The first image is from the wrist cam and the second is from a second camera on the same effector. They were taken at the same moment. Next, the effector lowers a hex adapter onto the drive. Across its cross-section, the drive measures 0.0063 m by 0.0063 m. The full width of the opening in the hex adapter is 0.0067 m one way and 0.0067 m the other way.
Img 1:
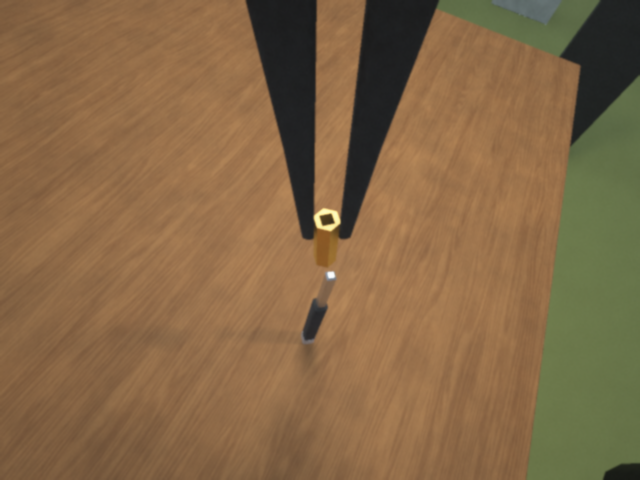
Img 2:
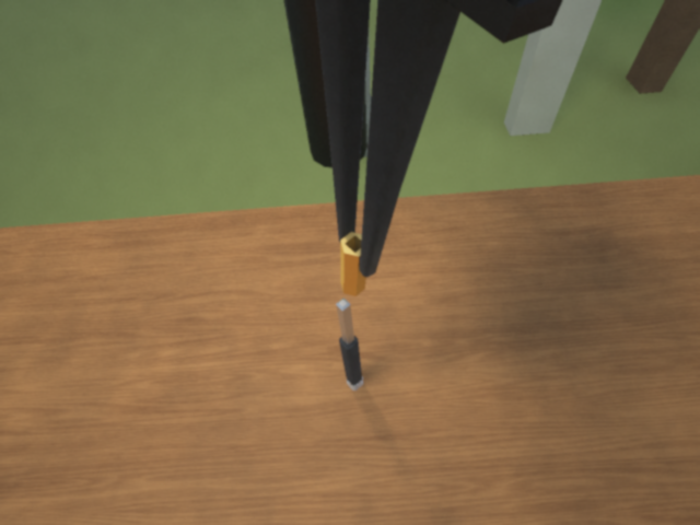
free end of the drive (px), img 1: (331, 274)
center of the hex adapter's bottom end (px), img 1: (324, 258)
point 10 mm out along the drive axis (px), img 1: (334, 267)
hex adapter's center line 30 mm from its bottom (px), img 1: (326, 230)
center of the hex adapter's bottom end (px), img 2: (352, 285)
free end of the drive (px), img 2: (342, 303)
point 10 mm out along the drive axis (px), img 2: (341, 294)
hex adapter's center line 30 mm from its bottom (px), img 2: (354, 255)
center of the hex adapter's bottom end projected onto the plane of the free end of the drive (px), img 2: (355, 311)
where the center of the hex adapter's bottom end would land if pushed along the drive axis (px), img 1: (317, 278)
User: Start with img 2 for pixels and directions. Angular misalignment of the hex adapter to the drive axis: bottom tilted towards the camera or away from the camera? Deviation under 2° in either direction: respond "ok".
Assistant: away
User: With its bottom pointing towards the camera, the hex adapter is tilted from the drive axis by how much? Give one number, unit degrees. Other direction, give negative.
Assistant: -6
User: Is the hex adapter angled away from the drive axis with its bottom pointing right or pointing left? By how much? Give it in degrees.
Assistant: left, 4°
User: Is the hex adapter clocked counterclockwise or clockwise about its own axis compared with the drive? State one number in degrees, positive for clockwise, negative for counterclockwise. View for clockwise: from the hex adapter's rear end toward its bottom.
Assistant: -3
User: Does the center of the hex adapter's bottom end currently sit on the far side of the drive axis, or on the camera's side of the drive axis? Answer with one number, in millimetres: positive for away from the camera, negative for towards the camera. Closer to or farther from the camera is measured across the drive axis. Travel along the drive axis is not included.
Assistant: -6.7
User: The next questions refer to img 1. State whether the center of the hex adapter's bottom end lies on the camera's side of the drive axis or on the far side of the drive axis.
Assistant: camera's side
